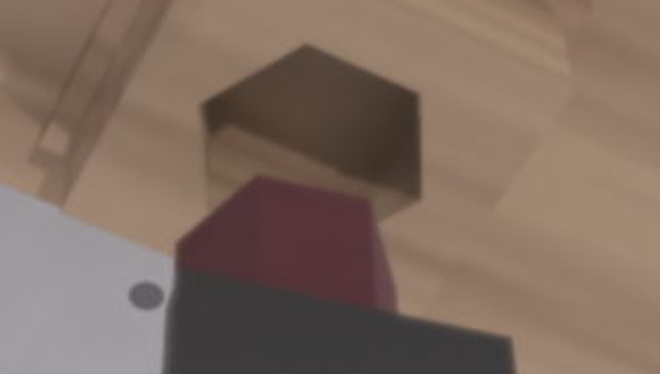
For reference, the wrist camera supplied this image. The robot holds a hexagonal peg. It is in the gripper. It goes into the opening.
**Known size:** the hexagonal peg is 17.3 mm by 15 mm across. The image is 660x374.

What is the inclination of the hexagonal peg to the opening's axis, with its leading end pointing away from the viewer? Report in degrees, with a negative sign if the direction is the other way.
0
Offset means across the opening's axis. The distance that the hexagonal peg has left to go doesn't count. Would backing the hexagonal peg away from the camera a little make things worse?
Yes
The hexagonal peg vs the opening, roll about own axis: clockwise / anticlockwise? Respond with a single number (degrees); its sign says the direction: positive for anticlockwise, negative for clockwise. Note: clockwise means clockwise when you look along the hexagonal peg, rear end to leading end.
12
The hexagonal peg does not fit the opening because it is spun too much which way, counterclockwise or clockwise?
counterclockwise
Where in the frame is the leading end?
(287, 266)
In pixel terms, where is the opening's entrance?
(312, 153)
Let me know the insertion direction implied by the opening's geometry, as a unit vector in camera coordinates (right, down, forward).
[0.00, -0.64, 0.77]
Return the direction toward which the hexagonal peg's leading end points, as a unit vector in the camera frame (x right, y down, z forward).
[0.00, -0.64, 0.77]
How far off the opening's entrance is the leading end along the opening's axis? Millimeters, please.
11.3 mm
